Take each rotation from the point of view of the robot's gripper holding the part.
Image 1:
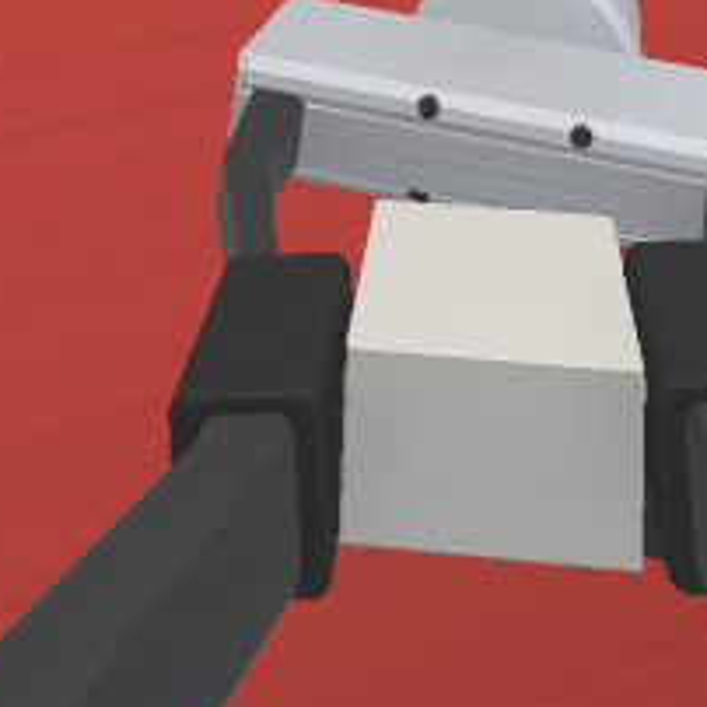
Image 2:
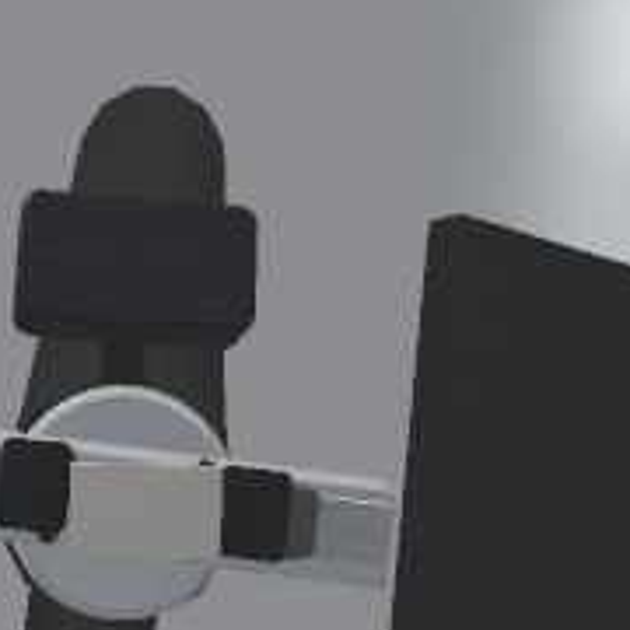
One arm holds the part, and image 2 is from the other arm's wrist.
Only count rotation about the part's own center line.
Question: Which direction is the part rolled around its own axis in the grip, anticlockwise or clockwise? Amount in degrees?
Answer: clockwise, 6°
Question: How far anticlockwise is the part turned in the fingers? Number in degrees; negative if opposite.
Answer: -6
